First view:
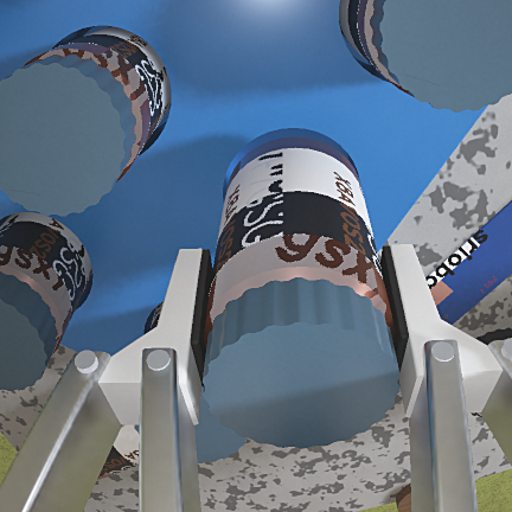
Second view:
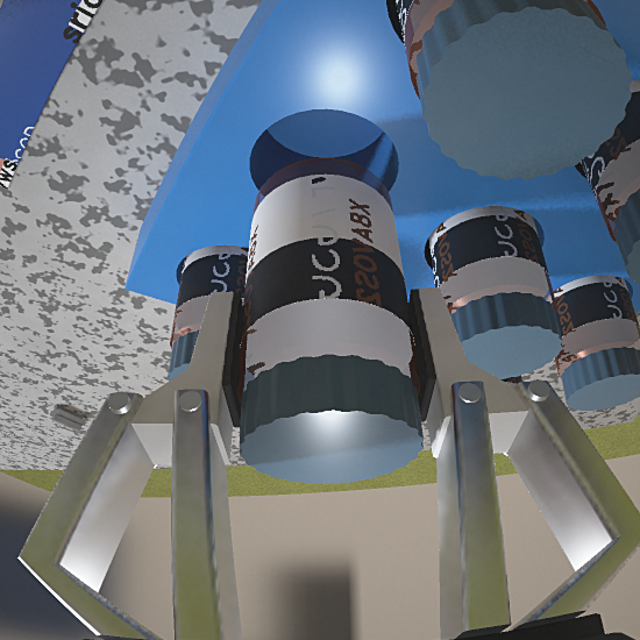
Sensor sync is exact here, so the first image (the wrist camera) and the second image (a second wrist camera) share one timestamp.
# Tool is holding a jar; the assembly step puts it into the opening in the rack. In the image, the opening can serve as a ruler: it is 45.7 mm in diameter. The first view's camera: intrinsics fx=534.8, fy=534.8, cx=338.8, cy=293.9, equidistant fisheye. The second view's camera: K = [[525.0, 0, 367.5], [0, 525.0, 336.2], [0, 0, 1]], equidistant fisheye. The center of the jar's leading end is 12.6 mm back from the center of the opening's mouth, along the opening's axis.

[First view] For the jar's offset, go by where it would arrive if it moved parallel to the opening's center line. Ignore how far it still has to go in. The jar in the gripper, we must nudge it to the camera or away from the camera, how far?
Away from the camera, 5.0 mm.
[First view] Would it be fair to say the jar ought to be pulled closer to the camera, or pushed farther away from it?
pushed
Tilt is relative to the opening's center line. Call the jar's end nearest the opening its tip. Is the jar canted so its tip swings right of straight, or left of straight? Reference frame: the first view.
Right
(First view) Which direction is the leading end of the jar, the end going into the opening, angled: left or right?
right
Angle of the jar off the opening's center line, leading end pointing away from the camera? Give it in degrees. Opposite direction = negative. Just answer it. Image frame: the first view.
-6
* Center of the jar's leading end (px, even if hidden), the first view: (293, 195)
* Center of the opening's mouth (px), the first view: (292, 194)
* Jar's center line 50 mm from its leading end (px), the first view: (297, 304)
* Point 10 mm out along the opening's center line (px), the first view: (293, 206)
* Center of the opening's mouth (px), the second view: (323, 169)
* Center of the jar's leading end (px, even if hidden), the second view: (322, 209)
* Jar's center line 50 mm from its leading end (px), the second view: (327, 349)
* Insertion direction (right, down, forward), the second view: [-0.04, -0.87, 0.49]
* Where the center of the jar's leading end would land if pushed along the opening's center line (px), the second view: (323, 180)
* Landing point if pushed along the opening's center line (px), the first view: (292, 180)
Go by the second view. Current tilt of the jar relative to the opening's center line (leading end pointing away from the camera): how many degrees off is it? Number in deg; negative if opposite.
6
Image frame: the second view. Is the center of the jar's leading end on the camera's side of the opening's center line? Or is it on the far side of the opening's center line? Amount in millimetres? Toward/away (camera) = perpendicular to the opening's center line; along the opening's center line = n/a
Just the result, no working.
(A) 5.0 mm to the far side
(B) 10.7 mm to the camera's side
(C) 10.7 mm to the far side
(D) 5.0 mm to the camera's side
A
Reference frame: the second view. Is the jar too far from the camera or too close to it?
Too far from the camera, by 5.0 mm.
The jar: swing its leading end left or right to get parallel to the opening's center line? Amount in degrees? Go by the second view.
Right, 2°
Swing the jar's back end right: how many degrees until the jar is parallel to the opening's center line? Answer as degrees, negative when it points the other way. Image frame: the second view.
-2
